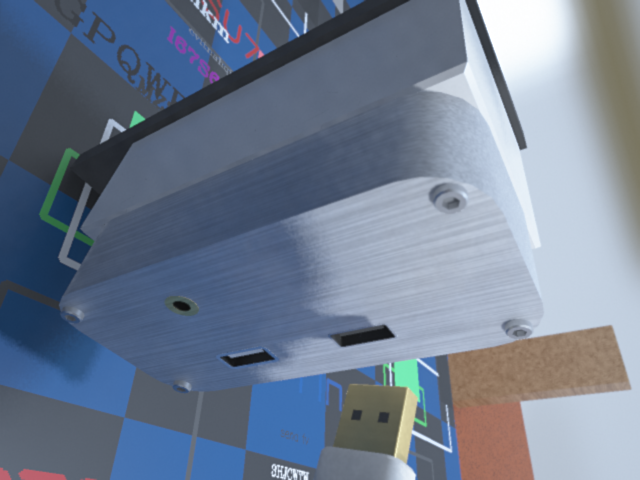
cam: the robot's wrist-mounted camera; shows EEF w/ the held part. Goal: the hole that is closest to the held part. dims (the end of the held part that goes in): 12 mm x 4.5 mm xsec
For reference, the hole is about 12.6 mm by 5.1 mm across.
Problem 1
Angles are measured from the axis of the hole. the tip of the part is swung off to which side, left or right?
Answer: right
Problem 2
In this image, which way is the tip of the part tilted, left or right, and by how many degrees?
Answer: Right, 9.0 degrees
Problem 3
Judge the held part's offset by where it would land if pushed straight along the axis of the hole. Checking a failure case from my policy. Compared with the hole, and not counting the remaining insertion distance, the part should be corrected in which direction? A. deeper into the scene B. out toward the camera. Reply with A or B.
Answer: A
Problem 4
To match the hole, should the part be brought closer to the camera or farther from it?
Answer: Farther
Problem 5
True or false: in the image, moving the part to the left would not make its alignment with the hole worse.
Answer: True
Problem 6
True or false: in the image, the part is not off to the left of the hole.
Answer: True
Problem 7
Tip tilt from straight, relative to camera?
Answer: 5.2° toward the camera.
